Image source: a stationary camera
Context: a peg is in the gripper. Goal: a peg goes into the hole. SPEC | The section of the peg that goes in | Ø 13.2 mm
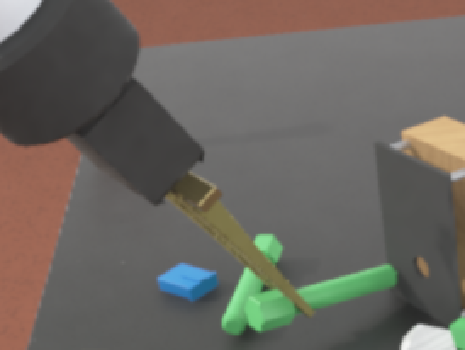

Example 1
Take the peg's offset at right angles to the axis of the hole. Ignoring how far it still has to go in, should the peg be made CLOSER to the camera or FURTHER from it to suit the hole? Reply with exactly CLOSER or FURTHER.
CLOSER
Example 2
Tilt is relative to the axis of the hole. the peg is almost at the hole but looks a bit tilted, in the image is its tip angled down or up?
its tip is angled down.
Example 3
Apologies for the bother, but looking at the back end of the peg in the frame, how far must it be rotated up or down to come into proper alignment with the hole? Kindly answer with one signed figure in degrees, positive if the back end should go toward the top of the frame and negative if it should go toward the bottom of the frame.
-7°
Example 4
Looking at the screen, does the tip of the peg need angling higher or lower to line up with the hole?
Higher
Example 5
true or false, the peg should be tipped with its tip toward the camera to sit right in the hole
true
